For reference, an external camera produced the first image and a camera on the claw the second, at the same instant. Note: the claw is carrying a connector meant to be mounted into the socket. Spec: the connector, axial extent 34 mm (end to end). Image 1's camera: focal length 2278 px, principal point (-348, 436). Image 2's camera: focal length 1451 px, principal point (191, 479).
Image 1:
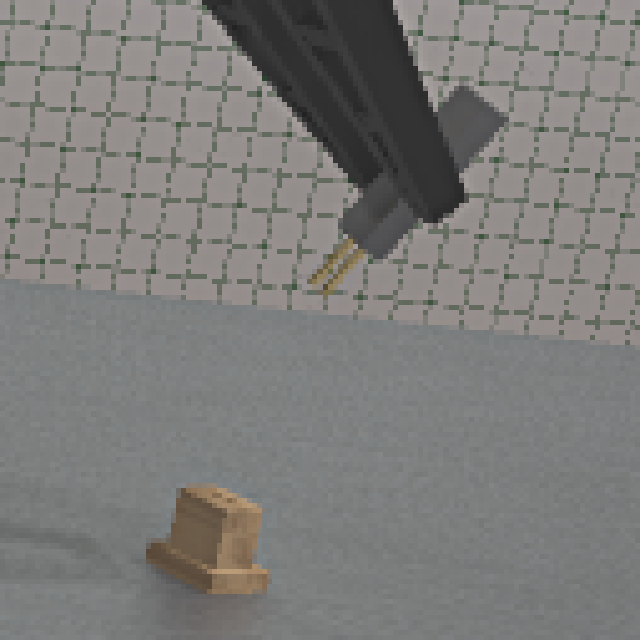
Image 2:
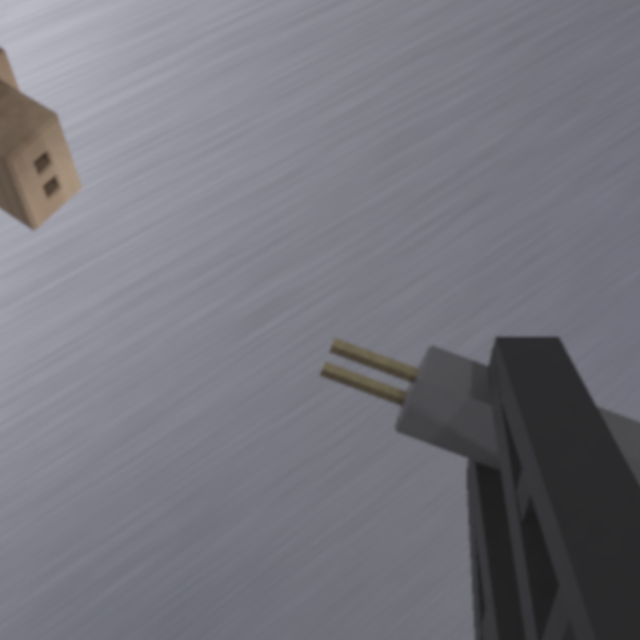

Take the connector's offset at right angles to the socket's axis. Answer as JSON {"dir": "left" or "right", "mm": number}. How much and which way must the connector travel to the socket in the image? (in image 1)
{"dir": "left", "mm": 7}
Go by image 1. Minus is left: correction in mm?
-7 mm
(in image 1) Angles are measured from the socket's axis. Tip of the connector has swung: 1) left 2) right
1
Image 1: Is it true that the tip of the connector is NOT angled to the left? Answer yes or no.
no
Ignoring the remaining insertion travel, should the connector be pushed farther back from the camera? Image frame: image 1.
Yes.
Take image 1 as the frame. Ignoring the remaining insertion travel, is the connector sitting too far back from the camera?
No.
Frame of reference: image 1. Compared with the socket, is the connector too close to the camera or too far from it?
Too close
